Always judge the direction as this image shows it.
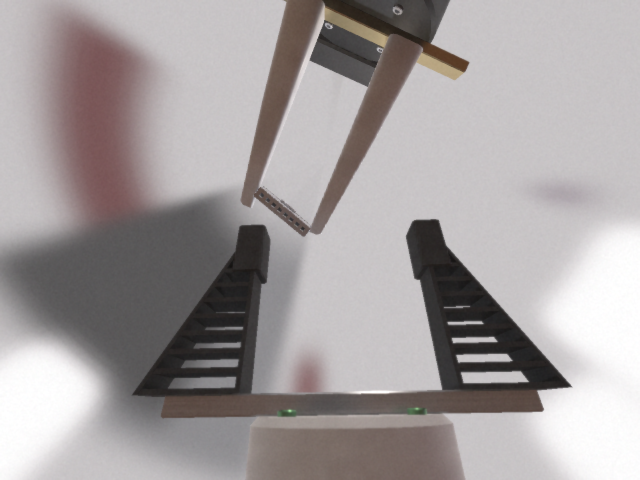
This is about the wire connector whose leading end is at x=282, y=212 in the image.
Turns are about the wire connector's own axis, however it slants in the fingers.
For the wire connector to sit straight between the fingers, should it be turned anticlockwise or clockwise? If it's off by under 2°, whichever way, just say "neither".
anticlockwise
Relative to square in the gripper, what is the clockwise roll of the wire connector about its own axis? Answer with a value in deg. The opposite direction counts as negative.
18
